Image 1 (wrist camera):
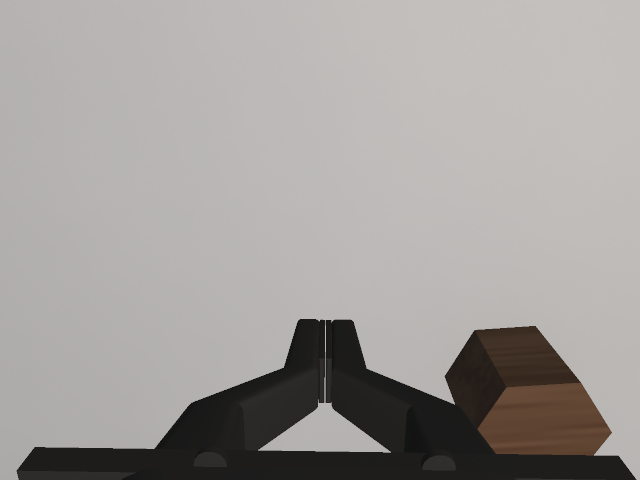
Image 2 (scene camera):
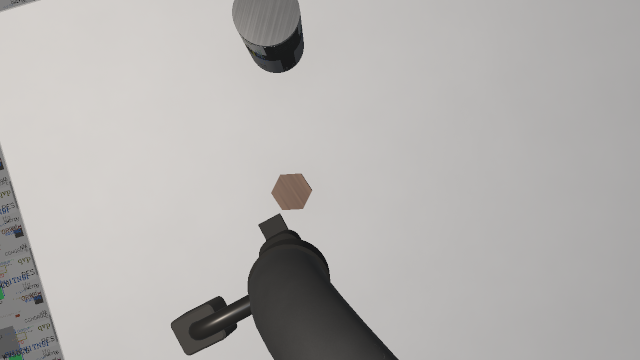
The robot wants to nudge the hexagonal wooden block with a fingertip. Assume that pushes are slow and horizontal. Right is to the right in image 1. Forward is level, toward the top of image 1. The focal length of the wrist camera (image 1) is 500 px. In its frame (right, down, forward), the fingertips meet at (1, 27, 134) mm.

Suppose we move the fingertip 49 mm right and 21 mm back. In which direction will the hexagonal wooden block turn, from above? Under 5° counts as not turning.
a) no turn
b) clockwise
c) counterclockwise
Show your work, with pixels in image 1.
The push goes from (325, 339) to (501, 408).
In image 1, it goes mostly right.
The center of mass is at (519, 401). Projected to the push's height, it's at (531, 422).
The push's line passes through the center of mass.
Pushing right, through the center of mass, slides it with almost no turn.
Answer: a

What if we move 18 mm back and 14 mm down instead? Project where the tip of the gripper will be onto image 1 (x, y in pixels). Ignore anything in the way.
(325, 367)

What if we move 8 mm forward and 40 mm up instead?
(324, 410)

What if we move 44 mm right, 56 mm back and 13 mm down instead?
(458, 470)

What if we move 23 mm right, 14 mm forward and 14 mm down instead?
(407, 270)
